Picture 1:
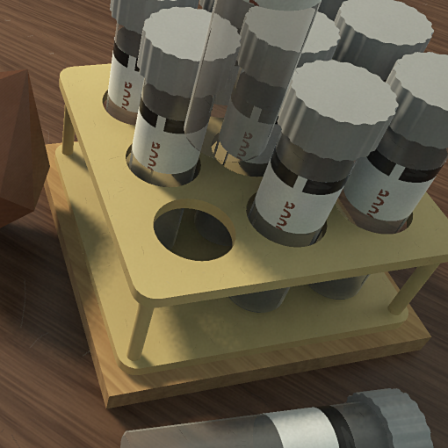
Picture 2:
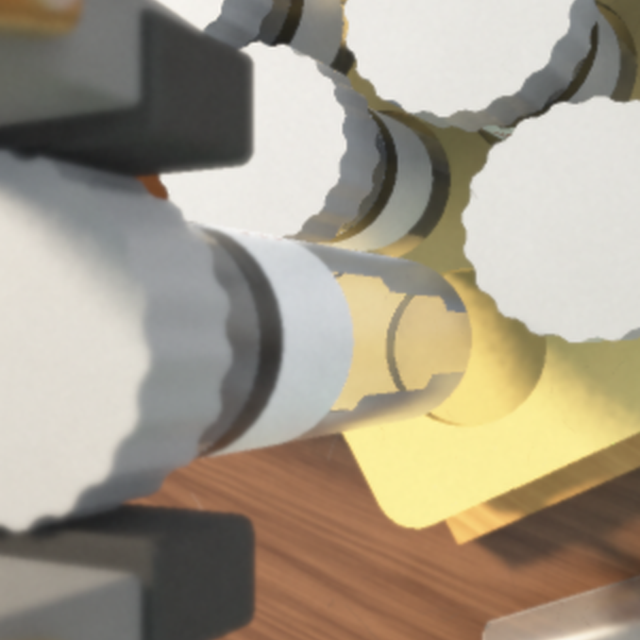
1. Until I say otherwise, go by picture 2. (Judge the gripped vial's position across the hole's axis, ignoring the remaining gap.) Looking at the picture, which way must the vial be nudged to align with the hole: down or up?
Down
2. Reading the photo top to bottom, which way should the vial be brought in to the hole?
Toward the bottom
